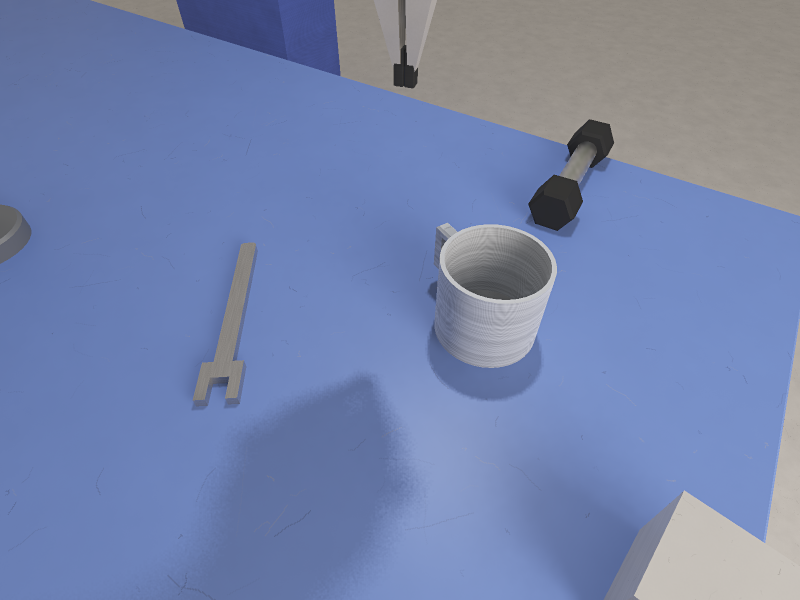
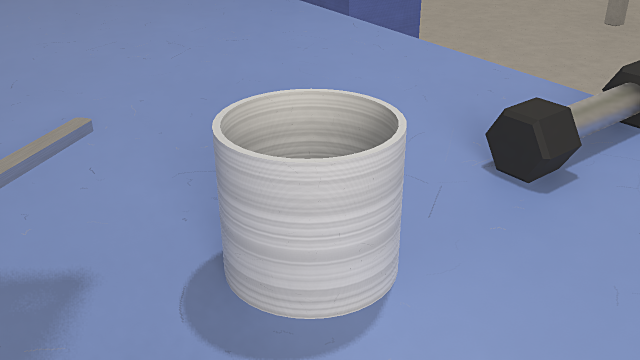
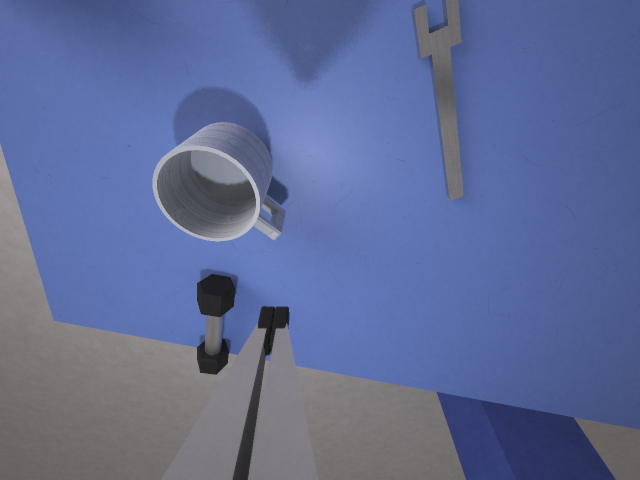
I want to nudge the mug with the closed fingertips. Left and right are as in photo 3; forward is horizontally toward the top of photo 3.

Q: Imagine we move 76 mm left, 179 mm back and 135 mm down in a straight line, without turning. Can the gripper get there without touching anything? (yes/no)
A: yes
